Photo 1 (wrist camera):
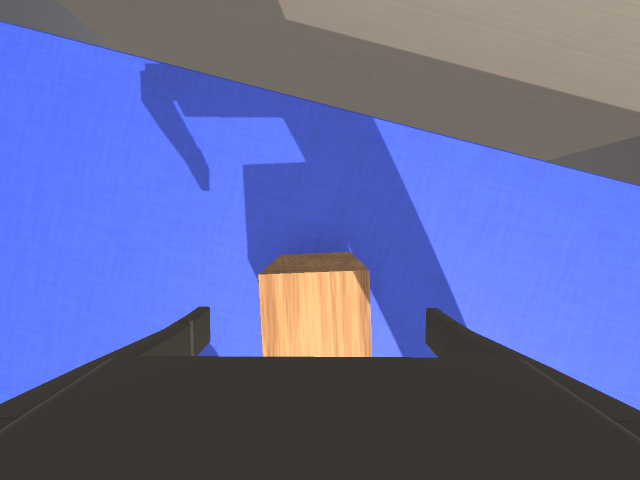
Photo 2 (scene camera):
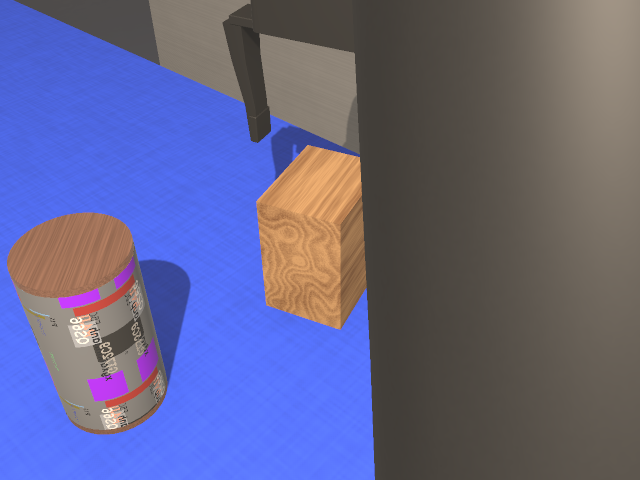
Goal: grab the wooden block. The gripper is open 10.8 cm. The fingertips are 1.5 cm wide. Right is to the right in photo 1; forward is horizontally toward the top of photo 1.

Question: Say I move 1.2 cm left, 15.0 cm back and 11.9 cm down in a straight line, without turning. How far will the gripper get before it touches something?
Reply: About 15.6 cm
